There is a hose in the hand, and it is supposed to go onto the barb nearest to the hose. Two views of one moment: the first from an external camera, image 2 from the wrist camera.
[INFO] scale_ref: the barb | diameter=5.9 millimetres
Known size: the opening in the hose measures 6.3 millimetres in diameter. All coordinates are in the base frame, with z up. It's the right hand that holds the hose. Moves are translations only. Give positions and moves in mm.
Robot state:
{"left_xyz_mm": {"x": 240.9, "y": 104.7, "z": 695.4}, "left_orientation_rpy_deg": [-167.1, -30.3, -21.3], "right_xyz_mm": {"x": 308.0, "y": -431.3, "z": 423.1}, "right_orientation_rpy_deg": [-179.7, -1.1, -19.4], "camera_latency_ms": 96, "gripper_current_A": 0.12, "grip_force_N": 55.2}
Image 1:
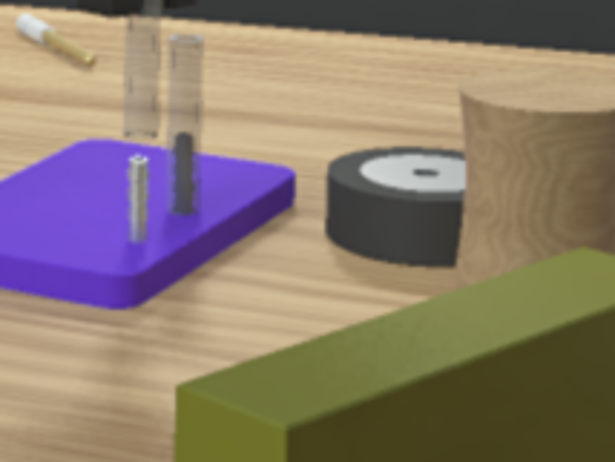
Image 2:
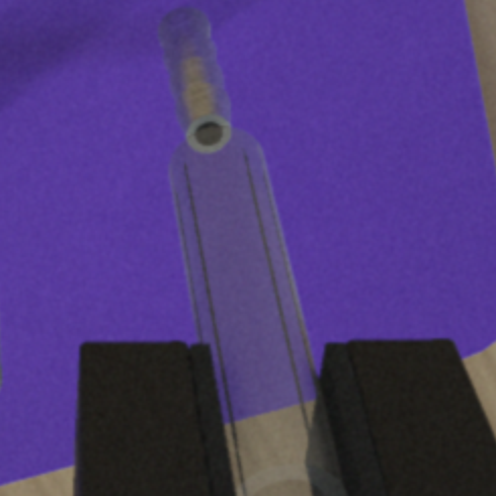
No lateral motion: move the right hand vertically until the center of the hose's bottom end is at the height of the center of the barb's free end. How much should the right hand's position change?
{"x": 0.0, "y": 0.0, "z": -6.8}
